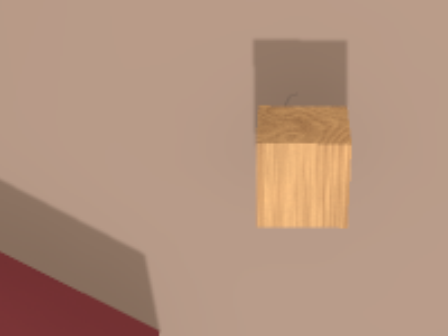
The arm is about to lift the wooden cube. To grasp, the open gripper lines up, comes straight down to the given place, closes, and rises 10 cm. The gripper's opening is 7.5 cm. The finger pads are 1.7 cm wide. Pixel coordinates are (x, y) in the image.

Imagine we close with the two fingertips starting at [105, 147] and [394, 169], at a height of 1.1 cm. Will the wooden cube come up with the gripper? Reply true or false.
true
